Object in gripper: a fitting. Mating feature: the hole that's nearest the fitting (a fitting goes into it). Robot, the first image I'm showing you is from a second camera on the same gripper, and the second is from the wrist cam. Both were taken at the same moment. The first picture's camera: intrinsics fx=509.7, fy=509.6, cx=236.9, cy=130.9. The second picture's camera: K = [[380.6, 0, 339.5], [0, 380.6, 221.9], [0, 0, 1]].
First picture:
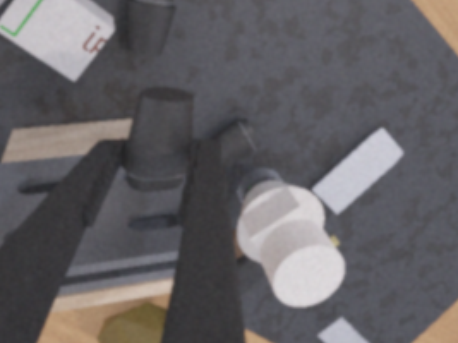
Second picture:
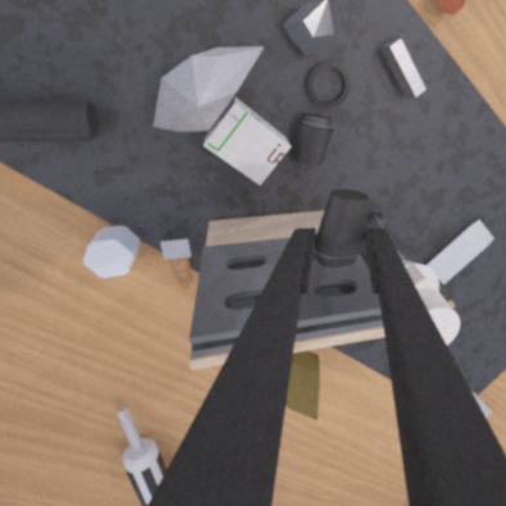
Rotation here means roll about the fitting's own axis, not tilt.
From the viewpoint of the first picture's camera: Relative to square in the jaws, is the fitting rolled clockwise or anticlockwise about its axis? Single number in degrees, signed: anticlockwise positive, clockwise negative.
+30
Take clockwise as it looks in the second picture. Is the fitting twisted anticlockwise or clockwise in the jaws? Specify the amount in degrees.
anticlockwise, 30°
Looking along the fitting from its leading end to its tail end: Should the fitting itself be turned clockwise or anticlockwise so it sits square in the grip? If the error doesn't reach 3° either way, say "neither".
anticlockwise
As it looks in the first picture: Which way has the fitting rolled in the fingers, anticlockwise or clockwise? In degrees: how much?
anticlockwise, 30°
